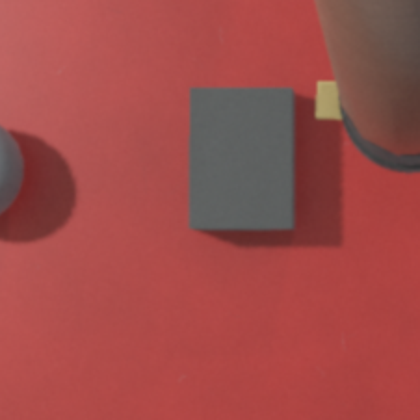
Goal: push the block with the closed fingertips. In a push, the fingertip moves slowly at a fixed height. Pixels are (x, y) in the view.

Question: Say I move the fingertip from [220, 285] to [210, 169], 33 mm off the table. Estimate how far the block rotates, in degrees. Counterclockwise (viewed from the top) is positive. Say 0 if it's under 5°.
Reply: -22
